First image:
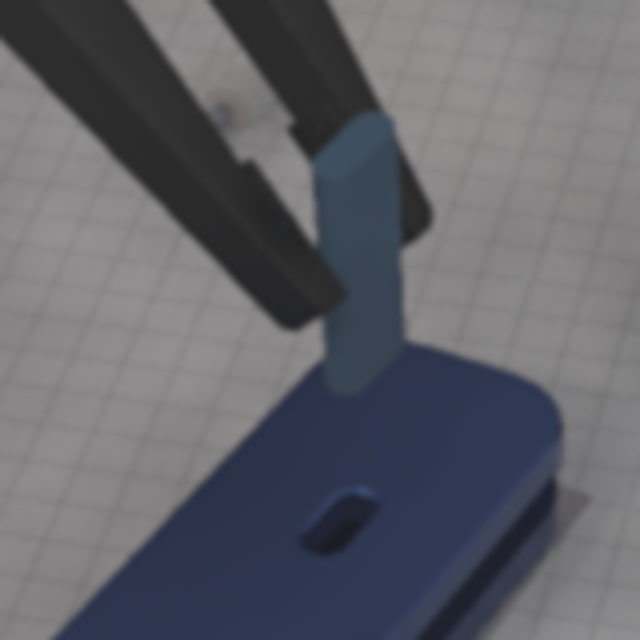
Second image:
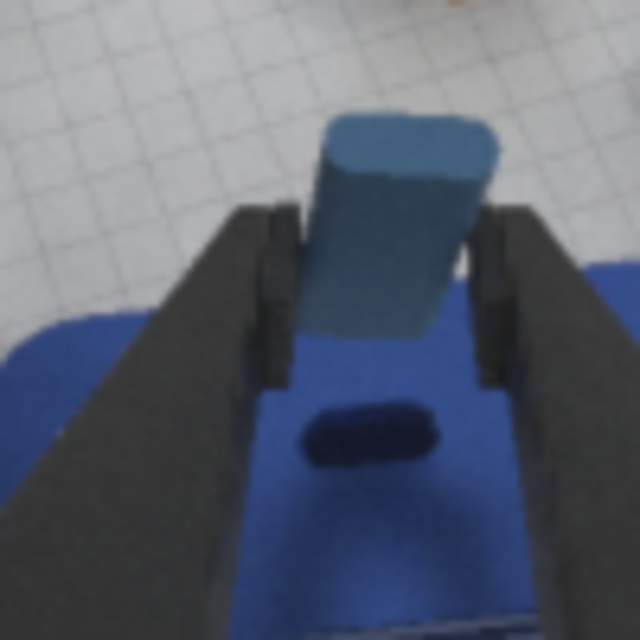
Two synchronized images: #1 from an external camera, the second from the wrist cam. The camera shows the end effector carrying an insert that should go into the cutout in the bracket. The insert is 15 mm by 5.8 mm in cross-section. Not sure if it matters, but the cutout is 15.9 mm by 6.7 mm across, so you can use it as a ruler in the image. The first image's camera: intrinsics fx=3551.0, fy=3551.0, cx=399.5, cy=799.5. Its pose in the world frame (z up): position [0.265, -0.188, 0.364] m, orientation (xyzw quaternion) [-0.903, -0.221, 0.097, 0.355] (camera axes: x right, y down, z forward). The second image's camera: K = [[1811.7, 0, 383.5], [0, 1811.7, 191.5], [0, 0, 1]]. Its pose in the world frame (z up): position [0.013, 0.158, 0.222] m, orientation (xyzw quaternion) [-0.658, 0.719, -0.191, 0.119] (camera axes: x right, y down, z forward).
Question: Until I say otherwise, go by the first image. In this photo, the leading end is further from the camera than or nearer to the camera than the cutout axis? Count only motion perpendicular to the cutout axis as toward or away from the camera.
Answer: nearer
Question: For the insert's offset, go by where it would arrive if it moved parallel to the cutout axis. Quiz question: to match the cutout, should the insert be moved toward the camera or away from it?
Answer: Away from it
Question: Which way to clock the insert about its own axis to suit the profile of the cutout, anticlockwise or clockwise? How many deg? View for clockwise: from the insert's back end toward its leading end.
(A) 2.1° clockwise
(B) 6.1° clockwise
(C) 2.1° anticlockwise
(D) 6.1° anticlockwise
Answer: D
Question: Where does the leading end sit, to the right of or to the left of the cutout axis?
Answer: right
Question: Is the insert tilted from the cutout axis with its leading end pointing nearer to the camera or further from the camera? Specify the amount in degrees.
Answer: 6.6° further
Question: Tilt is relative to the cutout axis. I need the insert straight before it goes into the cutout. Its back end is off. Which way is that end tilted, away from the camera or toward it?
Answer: Toward the camera.
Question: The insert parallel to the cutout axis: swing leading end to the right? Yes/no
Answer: no
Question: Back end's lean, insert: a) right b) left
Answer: b
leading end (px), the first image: [366, 361]
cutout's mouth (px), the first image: [339, 521]
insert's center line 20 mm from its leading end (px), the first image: [359, 248]
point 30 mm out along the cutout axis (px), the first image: [342, 348]
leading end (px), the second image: [362, 312]
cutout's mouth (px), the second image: [368, 435]
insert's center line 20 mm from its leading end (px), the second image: [386, 230]
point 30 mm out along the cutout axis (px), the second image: [364, 344]
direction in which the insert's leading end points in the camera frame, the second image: [-0.12, 0.43, 0.89]
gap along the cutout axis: 29.2 mm
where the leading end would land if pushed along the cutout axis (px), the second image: [366, 403]
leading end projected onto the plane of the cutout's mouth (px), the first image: [362, 530]
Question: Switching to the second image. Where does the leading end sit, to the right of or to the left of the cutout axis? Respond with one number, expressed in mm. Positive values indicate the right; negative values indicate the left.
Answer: -0.1
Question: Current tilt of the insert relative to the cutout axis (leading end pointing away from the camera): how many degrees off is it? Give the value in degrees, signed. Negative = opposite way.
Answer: -0.5
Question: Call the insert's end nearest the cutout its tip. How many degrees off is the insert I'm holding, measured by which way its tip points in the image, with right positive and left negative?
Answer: -7.4°
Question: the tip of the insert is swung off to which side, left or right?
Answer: left
